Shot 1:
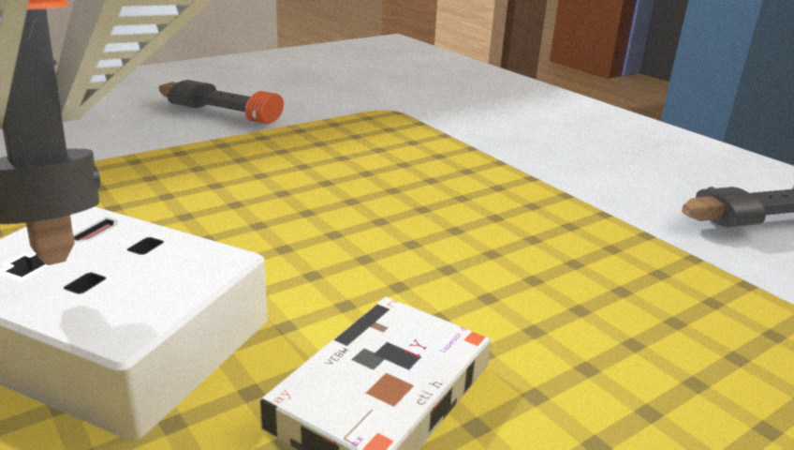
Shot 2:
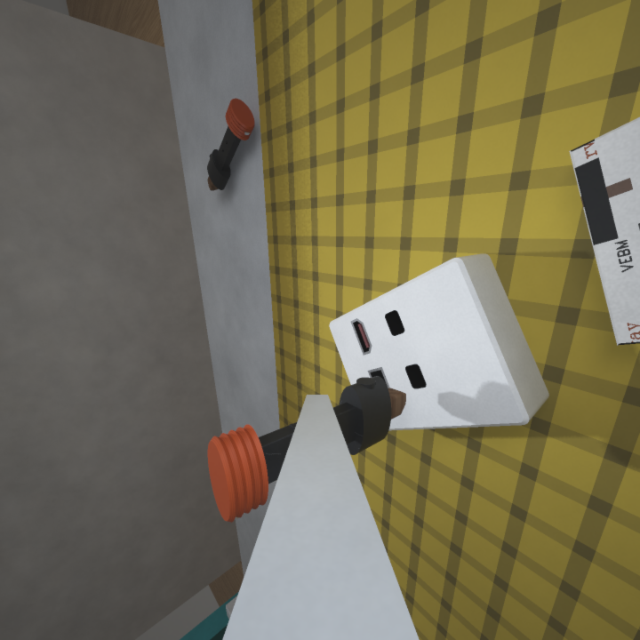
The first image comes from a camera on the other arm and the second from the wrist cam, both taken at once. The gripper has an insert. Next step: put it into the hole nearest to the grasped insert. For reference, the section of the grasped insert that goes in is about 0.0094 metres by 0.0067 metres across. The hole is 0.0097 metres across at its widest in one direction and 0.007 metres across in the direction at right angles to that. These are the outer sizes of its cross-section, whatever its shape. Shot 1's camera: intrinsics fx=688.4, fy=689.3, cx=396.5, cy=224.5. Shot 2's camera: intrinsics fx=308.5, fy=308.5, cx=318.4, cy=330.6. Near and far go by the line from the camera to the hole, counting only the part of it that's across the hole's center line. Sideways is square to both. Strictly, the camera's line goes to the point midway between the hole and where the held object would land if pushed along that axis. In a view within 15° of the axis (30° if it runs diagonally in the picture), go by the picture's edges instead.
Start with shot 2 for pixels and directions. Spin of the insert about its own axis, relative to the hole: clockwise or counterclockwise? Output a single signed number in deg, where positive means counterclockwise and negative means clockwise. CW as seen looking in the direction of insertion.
-27

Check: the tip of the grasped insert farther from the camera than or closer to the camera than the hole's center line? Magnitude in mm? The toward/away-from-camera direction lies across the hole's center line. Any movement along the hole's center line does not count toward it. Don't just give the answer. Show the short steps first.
Shot 2: tip at (402, 397), hole at (415, 376)
Shot 1: tip at (55, 261), hole at (85, 282)
Let g be the gap along the axis, d the offset away from shot 2's camera, and s the offset downward in shot 2
s ≈ 4.4 mm
In shot 2 it looks 8.4 mm out along the axis: 0.63 g + 0.78 d - 0.02 s = 8.4
In shot 1 it looks -5.8 mm across the axis (right is positive): -0.81 d - 0.59 s = -5.8
Solving: g = 8.6 mm, d = 4.0 mm
Final answer: 4.0 mm farther

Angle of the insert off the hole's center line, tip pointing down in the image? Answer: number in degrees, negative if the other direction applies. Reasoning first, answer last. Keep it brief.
Tip at (402, 397)
50 mm back along its center line: (291, 447)
If it were straight, that would be at (298, 460)
The difference has a component of 14.3 px up in the image
At about 3.71 px/mm, that's 14.3 / 3.71 = 3.9 mm
Its back end leans asin(3.9 / 50) = 4° that way, so its tip points down in the image
Final answer: 4
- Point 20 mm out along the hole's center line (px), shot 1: (71, 215)
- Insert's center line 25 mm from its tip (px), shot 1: (39, 166)
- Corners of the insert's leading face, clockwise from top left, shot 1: (43, 261), (63, 256), (67, 261), (46, 266)
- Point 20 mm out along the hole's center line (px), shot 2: (383, 394)
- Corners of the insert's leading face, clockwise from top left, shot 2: (399, 390), (406, 393), (405, 405), (398, 401)
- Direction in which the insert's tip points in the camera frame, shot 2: [0.79, -0.16, 0.59]
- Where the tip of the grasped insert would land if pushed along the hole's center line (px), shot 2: (415, 390)
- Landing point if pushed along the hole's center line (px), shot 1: (61, 290)
